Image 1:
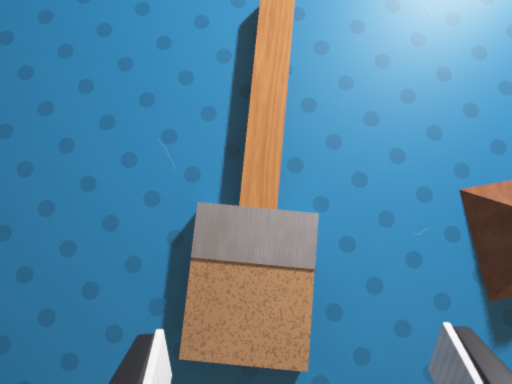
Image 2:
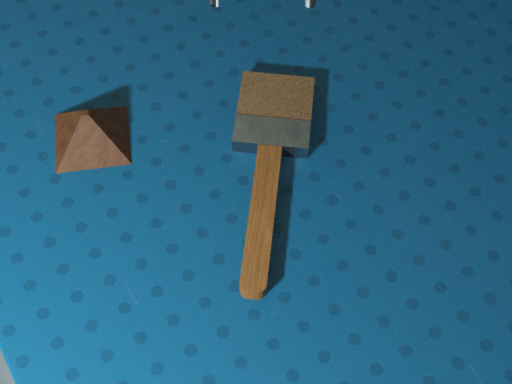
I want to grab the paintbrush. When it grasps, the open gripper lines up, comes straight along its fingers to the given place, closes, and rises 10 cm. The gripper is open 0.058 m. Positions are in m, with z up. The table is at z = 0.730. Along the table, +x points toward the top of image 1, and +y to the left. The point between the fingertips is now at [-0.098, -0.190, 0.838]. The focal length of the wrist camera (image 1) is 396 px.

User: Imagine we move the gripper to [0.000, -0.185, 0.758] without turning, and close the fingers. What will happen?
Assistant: The fingers miss it, and close on air.

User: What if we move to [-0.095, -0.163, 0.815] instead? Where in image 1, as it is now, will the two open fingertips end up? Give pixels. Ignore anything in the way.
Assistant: [87, 319] and [297, 314]

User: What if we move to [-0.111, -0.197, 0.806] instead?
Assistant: [212, 371] and [411, 366]
